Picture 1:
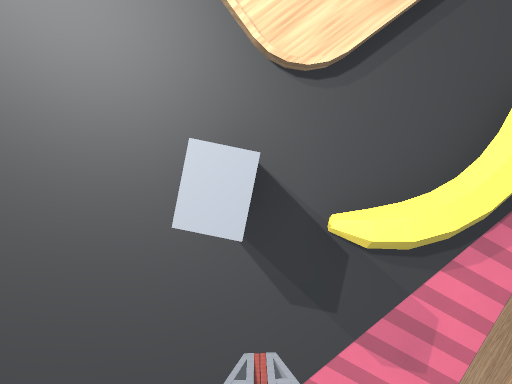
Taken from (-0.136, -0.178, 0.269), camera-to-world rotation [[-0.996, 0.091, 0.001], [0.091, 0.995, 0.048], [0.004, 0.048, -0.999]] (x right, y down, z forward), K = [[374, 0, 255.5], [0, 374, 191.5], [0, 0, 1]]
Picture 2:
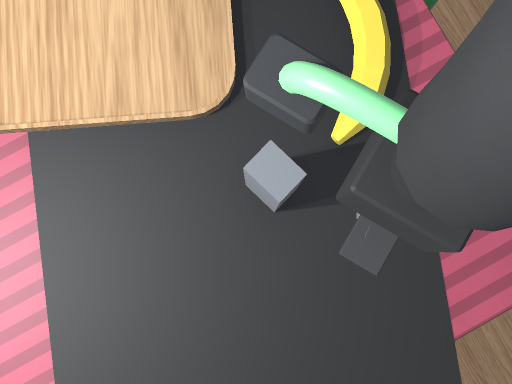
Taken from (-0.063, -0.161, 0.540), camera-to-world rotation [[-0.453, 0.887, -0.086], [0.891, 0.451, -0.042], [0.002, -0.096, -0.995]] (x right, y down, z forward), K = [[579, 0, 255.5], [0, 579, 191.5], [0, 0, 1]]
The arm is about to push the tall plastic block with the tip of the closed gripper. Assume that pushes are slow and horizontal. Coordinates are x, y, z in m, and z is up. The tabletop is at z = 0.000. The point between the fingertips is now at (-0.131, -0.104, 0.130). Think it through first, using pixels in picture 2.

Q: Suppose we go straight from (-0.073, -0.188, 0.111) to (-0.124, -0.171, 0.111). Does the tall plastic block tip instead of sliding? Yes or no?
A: Center of mass: (272, 180)
Path: (228, 218) to (279, 167)
The push is 0.111 m up, and the edge of the base is 0.015 m past the center of mass.
Tipping takes table friction over about 0.1, and most tables have more.
Answer: Yes
